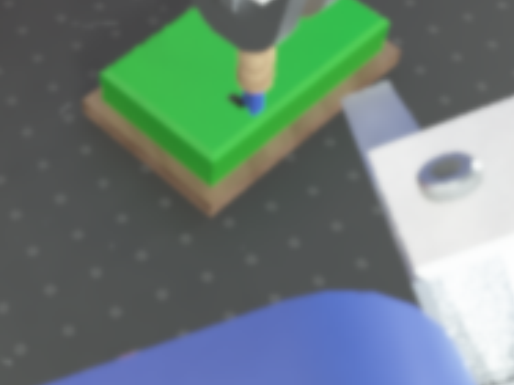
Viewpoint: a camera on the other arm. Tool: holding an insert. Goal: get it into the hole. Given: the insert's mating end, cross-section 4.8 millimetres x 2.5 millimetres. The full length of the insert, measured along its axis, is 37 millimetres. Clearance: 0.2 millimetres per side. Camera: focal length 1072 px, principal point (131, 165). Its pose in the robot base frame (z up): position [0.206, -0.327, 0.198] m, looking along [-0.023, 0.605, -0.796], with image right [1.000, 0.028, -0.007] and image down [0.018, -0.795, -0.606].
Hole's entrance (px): (237, 100)
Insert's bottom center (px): (252, 111)
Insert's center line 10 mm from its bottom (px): (254, 77)
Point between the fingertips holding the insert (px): (259, 16)
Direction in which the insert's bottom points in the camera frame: [0.05, 0.57, 0.82]
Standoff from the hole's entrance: 29 mm
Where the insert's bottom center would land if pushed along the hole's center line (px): (240, 202)
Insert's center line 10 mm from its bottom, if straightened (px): (256, 75)

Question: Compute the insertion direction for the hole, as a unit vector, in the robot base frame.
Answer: [0.00, 0.00, -1.00]

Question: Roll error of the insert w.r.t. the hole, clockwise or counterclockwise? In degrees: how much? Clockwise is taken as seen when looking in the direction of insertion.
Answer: Hard to tell from this view: somewhere between 42° clockwise and 2° clockwise. I'd look again from closer, or from another side.

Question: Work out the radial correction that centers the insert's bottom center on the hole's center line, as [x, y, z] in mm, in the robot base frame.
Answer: [0.3, 27.8, 0.0]

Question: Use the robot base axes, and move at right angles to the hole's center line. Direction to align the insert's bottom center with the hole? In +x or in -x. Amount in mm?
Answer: 0 mm

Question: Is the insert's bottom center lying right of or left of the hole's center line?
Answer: Right

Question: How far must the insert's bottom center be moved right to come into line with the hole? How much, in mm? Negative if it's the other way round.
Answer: -3

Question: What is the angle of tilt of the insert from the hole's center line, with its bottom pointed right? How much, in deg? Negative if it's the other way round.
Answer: 2

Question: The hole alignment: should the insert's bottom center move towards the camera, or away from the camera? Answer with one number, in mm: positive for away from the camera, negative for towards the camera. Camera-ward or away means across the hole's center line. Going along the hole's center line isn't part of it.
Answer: 28
